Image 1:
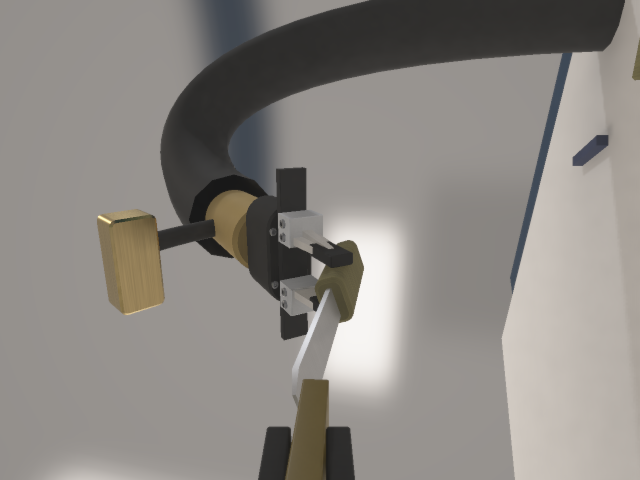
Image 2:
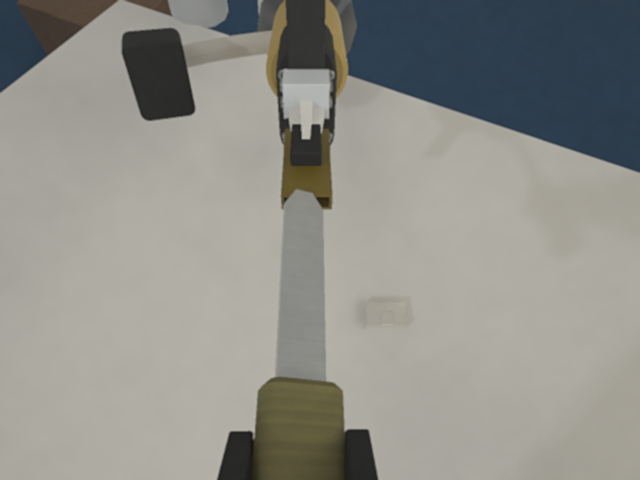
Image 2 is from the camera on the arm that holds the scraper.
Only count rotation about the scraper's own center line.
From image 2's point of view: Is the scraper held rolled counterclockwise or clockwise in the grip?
clockwise

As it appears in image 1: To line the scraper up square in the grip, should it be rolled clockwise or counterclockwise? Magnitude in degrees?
19° clockwise
